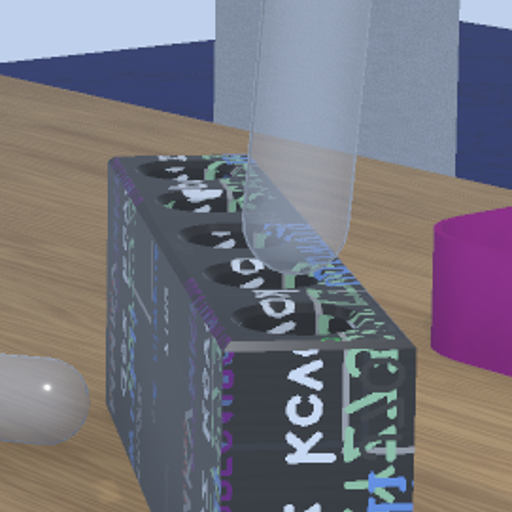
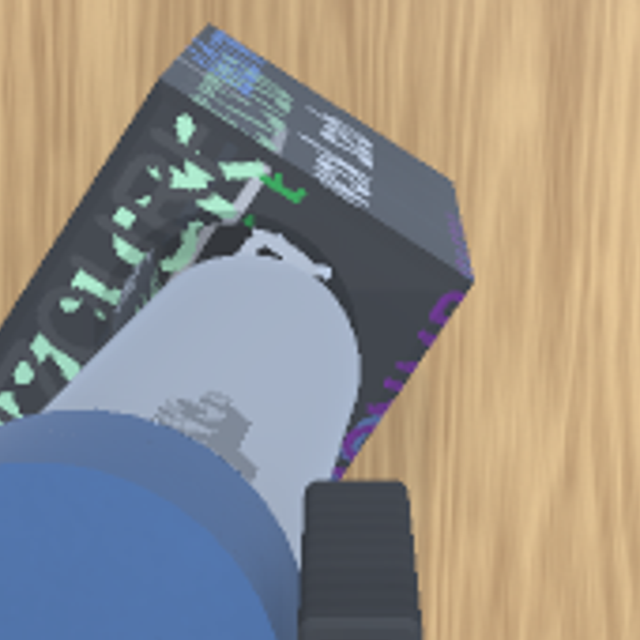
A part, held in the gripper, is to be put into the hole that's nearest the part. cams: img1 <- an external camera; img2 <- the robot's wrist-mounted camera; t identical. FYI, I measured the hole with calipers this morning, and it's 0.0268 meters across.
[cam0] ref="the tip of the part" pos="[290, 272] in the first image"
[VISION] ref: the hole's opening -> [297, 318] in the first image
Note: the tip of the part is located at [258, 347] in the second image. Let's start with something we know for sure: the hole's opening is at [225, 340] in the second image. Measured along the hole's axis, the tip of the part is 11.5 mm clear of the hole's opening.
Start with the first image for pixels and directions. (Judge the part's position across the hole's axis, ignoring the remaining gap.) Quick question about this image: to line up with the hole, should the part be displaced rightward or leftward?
It should be displaced rightward.
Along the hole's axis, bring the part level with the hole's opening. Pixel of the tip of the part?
[289, 322]
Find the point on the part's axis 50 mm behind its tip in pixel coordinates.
[311, 53]
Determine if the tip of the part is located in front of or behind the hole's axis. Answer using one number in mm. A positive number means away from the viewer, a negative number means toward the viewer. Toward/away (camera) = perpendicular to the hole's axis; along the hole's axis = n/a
-4.6
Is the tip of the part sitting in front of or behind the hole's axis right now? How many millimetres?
in front, 4.6 mm
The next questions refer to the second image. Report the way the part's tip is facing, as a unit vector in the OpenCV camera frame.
[0.08, -0.15, 0.99]
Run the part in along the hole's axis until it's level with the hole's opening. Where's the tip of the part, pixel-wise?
[263, 323]
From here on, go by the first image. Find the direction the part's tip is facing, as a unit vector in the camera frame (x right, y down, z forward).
[-0.09, 0.99, 0.12]
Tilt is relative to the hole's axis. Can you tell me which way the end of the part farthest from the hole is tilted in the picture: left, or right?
Right
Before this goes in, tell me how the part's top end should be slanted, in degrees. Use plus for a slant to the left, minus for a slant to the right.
+4°
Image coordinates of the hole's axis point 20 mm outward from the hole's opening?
[299, 231]
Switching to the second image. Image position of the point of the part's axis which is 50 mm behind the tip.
[191, 456]
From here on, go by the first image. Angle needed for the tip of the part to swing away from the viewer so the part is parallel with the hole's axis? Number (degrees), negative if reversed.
0
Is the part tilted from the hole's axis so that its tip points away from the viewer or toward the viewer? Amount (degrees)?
0°
